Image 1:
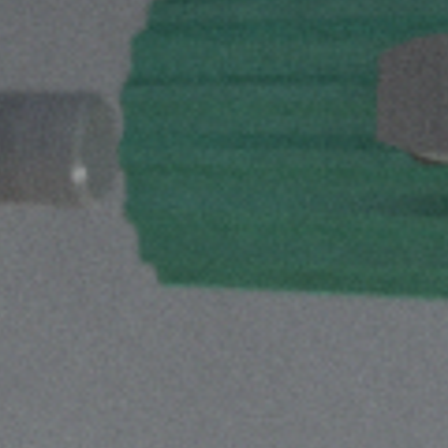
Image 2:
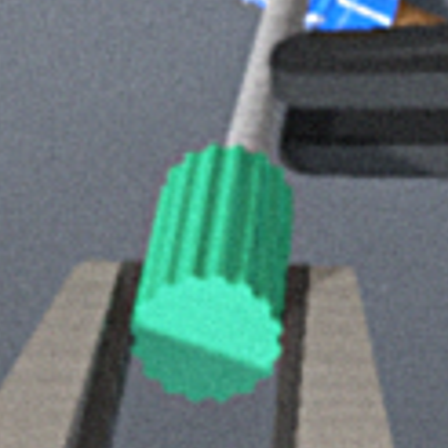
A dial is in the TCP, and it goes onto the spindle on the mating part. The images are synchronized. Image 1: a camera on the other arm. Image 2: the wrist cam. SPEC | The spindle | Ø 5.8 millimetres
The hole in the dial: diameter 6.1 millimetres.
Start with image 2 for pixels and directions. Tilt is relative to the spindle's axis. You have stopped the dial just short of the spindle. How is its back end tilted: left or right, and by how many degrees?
Right, 3°
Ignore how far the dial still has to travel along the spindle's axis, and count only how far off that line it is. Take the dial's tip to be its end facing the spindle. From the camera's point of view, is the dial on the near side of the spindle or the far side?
The far side.
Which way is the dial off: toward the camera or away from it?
Away from the camera, 1 mm.
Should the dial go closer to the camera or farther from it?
Closer
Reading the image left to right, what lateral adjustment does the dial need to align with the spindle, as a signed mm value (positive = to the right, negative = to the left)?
+1 mm
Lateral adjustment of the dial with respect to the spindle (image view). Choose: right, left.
Right
